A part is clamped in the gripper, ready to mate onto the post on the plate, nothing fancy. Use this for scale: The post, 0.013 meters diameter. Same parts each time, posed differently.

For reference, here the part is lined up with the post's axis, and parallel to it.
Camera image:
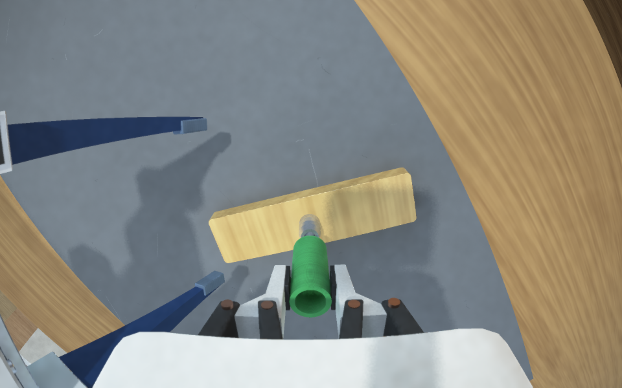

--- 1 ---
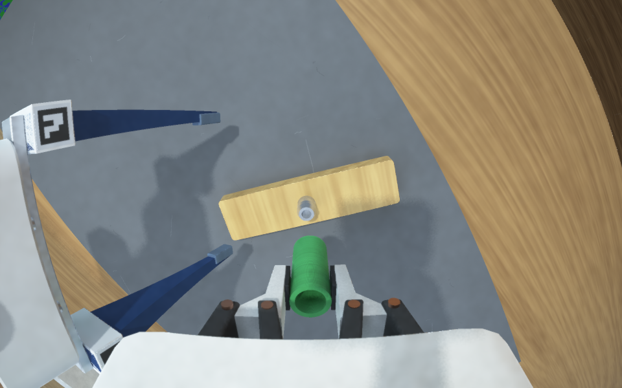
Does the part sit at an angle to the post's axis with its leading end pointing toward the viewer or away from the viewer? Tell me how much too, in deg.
0.0°
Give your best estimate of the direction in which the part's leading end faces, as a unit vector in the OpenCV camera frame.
[-0.01, -0.37, 0.93]

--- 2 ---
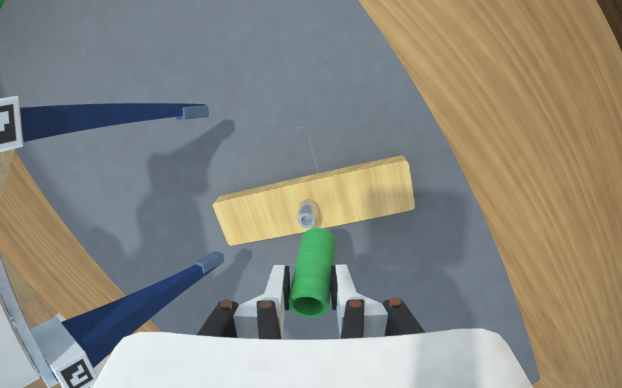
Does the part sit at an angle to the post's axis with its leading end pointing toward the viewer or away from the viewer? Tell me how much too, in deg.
toward, 11.7°
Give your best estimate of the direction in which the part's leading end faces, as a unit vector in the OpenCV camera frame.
[0.12, -0.56, 0.82]

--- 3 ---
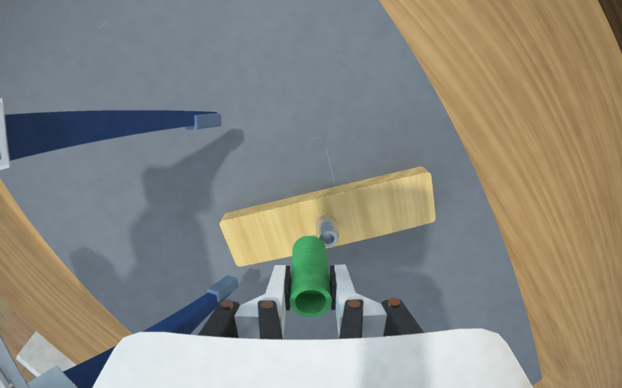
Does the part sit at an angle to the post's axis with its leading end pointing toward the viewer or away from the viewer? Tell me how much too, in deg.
0.0°
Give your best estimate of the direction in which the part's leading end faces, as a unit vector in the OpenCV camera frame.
[-0.02, -0.37, 0.93]

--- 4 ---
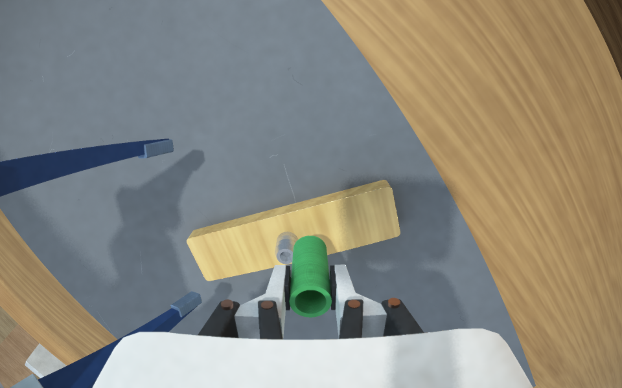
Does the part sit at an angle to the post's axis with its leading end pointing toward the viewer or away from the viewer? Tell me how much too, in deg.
away, 0.1°
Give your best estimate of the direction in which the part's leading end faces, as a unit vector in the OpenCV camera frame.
[-0.01, -0.37, 0.93]

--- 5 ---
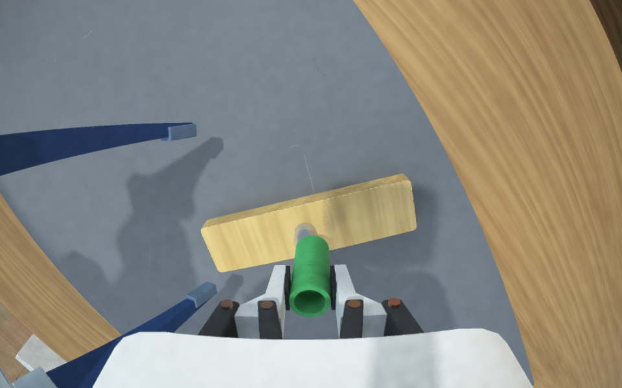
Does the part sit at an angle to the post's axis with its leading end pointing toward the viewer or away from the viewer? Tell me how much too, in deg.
toward, 0.3°
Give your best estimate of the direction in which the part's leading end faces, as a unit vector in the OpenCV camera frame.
[0.03, -0.38, 0.93]

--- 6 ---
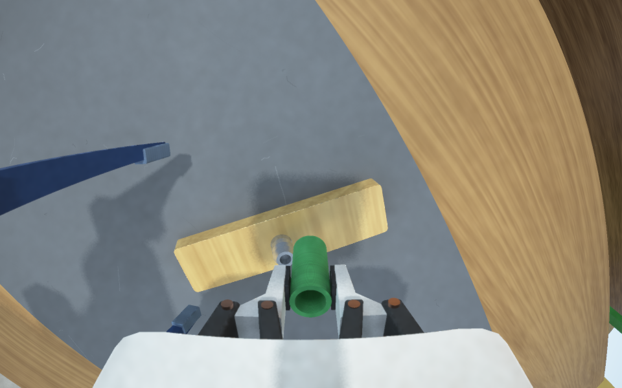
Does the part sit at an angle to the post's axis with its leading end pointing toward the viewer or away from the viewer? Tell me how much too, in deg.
away, 3.2°
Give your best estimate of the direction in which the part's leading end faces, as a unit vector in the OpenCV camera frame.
[-0.01, -0.37, 0.93]

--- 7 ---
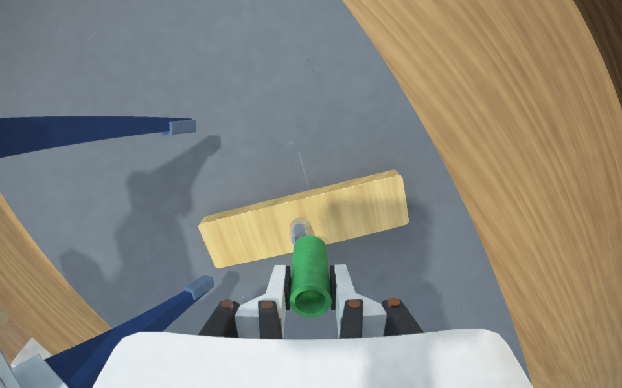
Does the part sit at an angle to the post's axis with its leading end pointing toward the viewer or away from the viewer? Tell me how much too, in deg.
toward, 1.8°
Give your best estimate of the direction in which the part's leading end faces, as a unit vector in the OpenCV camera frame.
[-0.01, -0.37, 0.93]
